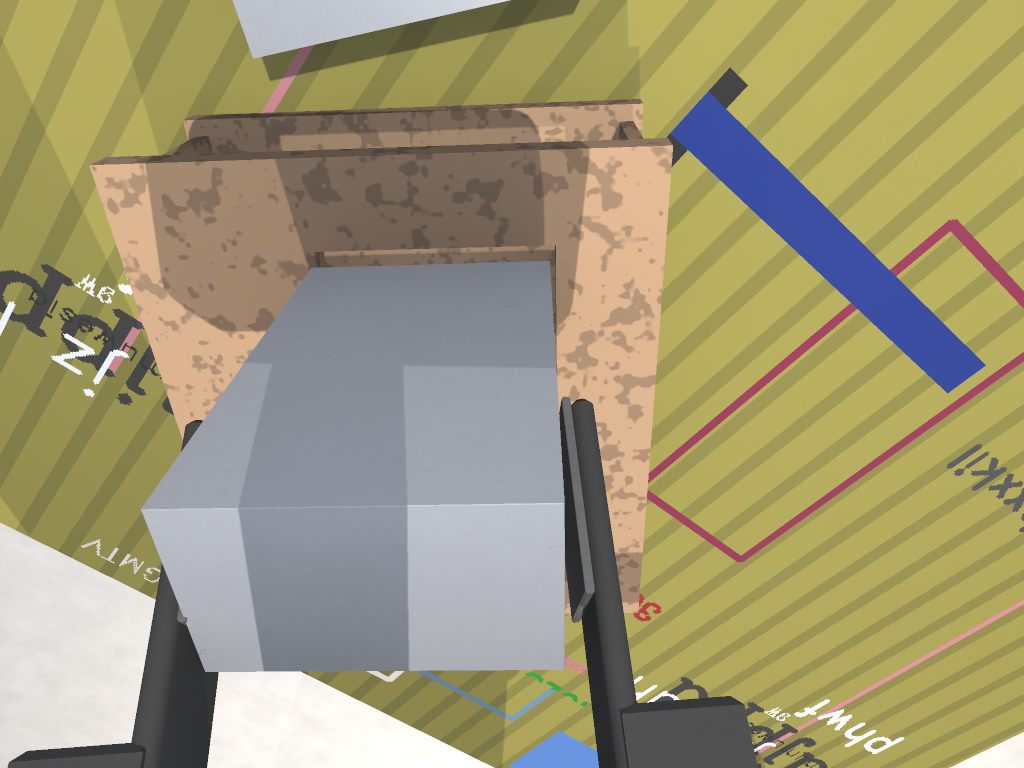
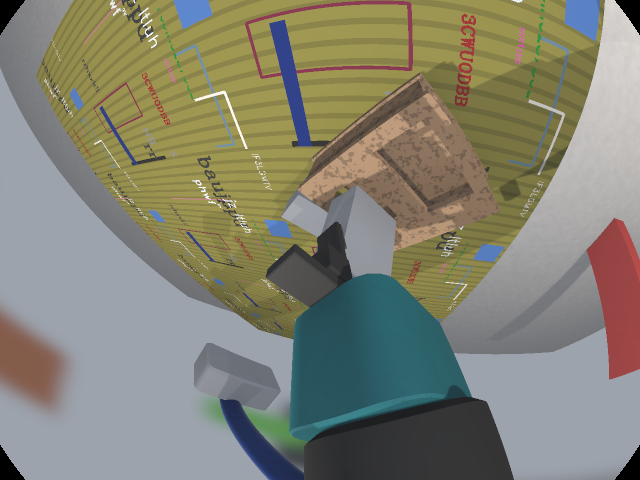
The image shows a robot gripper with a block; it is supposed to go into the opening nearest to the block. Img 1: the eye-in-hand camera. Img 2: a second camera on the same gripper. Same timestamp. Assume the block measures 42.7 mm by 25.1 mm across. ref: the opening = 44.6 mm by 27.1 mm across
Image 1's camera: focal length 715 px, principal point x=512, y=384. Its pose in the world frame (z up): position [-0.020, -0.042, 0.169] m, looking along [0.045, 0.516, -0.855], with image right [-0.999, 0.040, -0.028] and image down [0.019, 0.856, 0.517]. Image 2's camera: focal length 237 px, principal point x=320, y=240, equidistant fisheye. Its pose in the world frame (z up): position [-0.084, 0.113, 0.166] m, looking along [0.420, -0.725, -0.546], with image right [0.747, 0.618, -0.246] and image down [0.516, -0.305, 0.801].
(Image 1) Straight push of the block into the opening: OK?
Yes. It's lined up and straight, so guide it straight in.
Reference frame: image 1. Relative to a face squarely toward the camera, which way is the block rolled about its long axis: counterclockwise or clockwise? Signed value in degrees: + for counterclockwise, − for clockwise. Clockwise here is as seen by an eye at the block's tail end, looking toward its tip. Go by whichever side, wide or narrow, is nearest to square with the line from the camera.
18.1
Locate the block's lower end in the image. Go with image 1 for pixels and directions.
x=436, y=327
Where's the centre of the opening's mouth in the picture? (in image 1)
x=440, y=315
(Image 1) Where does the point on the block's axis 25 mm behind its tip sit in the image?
x=418, y=398
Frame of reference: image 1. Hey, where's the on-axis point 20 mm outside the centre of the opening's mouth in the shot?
x=427, y=366
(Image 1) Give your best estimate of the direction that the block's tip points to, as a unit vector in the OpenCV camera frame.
[0.02, -0.51, 0.86]
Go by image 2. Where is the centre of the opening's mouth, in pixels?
x=365, y=205
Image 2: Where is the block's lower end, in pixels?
x=364, y=210
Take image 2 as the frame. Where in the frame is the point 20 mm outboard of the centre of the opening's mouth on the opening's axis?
x=361, y=226
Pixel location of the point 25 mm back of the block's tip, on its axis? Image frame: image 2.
x=359, y=238
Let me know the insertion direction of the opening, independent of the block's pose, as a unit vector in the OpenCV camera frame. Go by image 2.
[0.25, -0.80, 0.55]
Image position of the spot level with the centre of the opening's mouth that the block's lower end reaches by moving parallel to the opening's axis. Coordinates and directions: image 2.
x=365, y=205
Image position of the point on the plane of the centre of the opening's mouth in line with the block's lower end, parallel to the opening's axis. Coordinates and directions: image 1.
x=439, y=315
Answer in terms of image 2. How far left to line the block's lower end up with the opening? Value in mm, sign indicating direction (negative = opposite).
0.2
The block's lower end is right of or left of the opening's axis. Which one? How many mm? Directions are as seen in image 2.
Right, 0.2 mm
